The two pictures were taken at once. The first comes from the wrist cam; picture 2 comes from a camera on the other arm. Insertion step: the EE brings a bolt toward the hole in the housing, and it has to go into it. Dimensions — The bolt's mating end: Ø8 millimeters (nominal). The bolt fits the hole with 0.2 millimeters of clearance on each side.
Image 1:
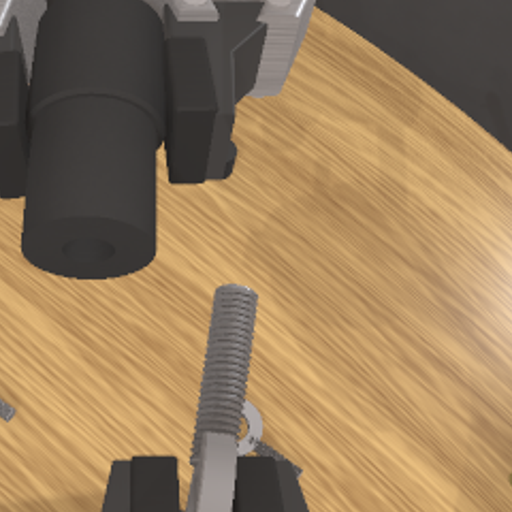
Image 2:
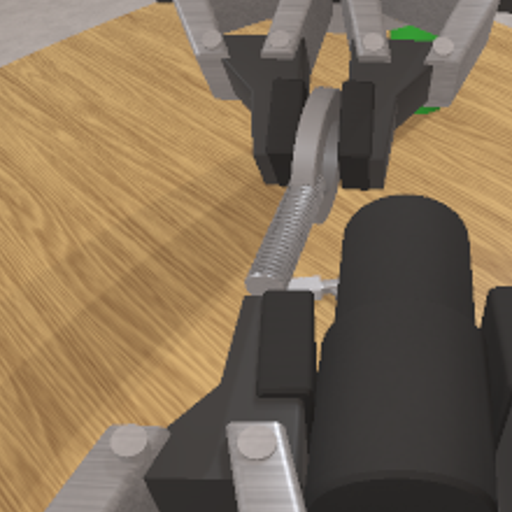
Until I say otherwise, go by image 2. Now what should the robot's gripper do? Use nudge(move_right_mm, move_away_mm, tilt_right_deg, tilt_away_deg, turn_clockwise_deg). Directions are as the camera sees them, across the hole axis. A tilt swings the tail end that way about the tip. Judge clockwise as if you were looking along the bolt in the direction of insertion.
nudge(23.6, -16.1, -9, 2, 0)
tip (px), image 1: (236, 293)
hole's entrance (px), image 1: (88, 250)
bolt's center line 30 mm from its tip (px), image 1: (213, 458)
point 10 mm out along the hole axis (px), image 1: (86, 308)
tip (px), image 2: (264, 289)
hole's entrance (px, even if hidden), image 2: (405, 243)
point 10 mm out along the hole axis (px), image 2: (406, 204)
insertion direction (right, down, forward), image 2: [-0.06, 0.72, -0.69]
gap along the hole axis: 0.7 mm
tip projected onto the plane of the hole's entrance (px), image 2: (263, 292)
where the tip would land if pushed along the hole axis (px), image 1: (236, 289)

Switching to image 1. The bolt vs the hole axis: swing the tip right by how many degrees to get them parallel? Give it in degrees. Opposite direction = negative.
-9.1

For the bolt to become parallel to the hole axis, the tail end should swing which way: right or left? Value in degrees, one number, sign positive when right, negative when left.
9.1
